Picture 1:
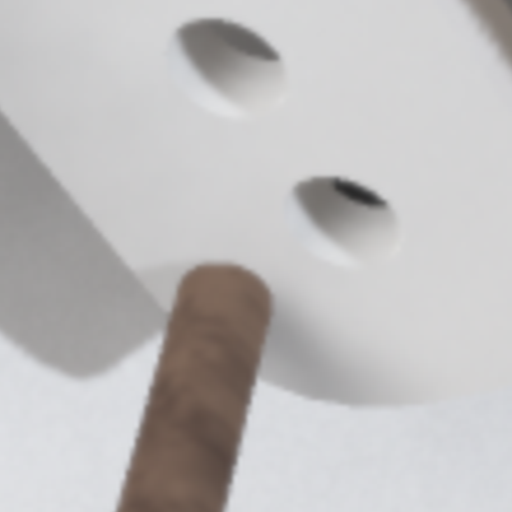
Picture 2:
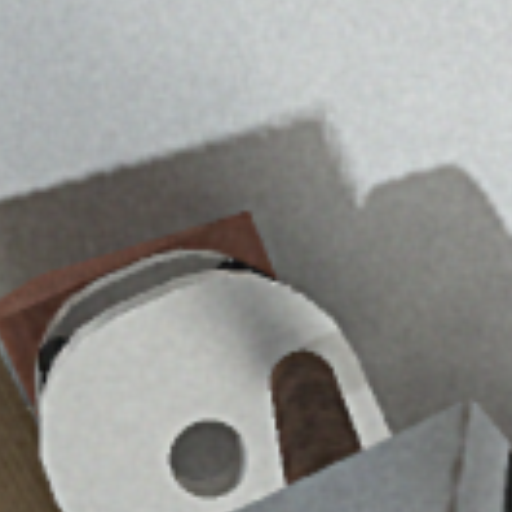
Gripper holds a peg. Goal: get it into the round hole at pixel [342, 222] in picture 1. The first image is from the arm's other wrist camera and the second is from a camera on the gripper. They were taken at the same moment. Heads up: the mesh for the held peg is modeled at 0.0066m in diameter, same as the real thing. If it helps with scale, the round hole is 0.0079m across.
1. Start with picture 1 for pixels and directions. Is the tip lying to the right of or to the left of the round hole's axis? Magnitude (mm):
Left, 4.7 mm
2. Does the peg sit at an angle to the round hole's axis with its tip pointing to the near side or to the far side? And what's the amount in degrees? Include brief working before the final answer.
If it were straight, the peg would be seen about 51° from end-on
It's seen about 43° from end-on
Its tail end leans 51 - 43 = 8° to the near side, so its tip points to the far side
Final answer: Far side, 8°
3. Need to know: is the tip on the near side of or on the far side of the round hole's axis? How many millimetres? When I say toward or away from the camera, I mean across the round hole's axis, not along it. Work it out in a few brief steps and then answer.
Picture 1: tip at (225,299), round hole at (342,222)
Picture 2: tip at (302,383), round hole at (209,459)
Let g be the gap along the axis, d the offset away from picture 1's camera, and s the offset to the right in picture 1
s ≈ -4.7 mm
In picture 1 it looks 7.9 mm out along the axis: 0.75 g + 0.67 d + 0.01 s = 7.9
In picture 2 it looks 11.8 mm across the axis (right is positive): 0.85 d - 0.53 s = 11.8
Solving: g = 0.8 mm, d = 11.0 mm
Final answer: Far side, 11.0 mm
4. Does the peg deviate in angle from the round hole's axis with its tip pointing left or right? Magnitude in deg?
Left, 8°
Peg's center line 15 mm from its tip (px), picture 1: (185,455)
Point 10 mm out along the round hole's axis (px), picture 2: (230,492)
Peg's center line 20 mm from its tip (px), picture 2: (321,454)
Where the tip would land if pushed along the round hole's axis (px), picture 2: (300,381)
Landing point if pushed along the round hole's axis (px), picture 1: (229,290)
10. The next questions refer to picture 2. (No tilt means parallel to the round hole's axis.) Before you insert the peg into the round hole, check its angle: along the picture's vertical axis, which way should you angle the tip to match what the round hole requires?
Down
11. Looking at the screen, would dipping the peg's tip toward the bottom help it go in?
Yes
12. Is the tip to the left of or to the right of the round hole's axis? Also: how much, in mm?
Right, 9.5 mm
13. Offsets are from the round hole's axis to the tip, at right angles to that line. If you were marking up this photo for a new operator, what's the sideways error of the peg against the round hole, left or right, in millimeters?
Right, 9.5 mm
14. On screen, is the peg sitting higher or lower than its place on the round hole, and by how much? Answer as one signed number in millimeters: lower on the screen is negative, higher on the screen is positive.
+7.2 mm
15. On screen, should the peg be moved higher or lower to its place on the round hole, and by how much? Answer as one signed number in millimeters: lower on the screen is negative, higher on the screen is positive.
-7.2 mm
